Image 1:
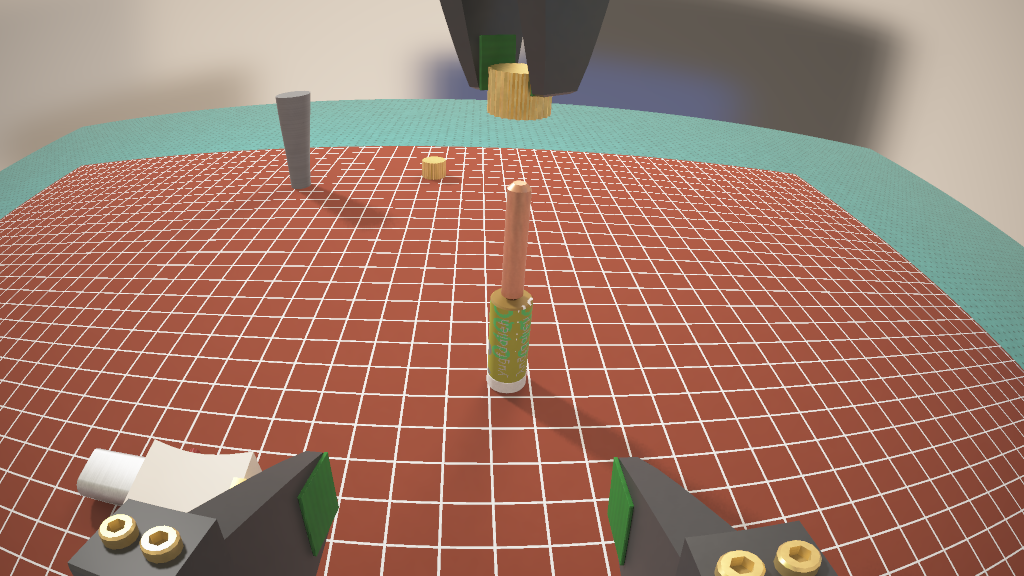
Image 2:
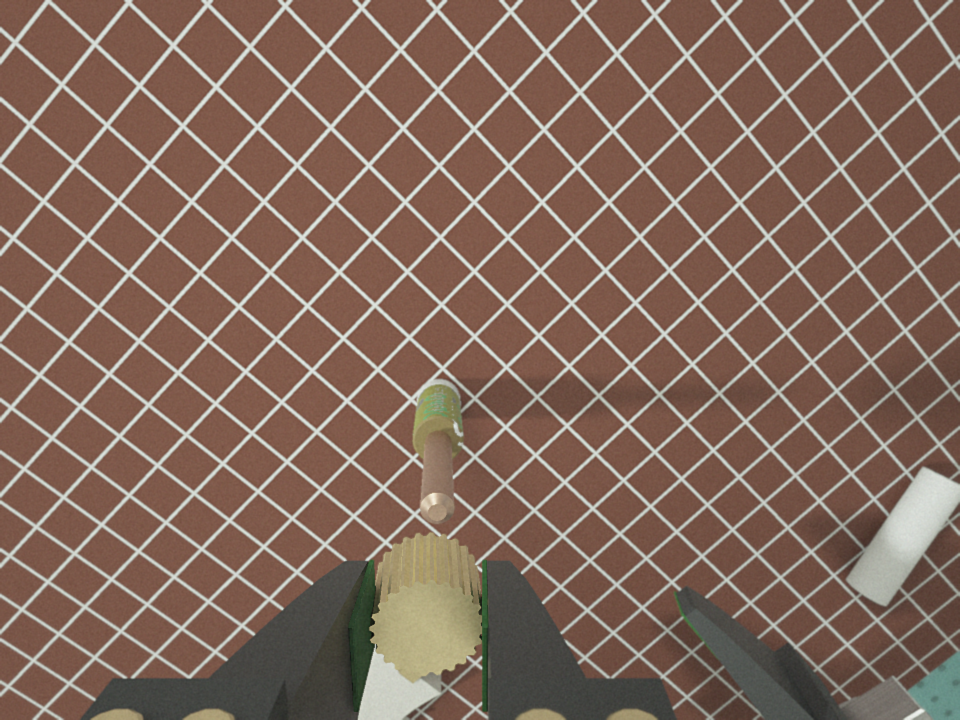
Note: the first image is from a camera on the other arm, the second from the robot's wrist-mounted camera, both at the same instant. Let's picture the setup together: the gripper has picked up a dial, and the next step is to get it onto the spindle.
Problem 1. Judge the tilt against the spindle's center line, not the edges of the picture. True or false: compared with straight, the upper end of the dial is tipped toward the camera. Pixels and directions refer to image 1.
True

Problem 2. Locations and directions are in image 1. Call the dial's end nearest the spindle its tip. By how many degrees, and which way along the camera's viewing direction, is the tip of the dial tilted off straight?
3° away from the camera

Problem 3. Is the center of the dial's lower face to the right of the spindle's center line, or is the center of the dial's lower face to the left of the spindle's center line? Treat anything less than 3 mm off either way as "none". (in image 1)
none

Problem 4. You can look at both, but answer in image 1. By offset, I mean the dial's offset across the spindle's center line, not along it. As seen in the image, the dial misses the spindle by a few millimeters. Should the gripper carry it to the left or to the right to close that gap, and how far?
To the right, 1.8 mm
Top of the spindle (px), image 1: [519, 182]
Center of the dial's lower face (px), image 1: [518, 112]
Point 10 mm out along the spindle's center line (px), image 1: [521, 153]
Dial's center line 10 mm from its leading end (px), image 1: [520, 80]
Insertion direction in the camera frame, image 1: [-0.06, 0.85, 0.53]
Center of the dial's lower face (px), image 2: [427, 576]
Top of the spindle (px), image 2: [437, 512]
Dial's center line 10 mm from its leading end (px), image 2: [427, 613]
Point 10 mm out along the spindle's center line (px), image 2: [437, 535]
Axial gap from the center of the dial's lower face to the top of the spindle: 23.1 mm
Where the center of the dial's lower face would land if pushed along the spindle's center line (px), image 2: [430, 515]
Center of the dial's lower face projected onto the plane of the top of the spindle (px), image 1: [514, 182]
